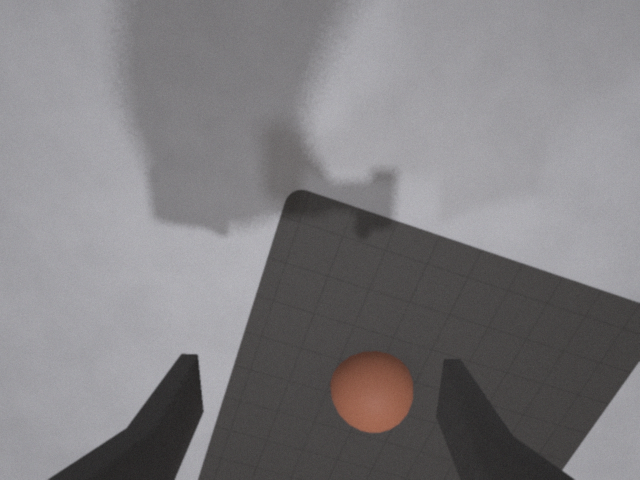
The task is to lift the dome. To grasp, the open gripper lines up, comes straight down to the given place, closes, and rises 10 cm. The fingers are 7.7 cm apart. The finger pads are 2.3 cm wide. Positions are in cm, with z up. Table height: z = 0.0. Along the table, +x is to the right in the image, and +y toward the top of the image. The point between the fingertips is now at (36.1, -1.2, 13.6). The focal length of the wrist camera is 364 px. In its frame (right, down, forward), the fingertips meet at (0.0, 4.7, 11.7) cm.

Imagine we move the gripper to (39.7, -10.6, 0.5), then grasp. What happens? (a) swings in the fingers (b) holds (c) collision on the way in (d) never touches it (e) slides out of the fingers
b
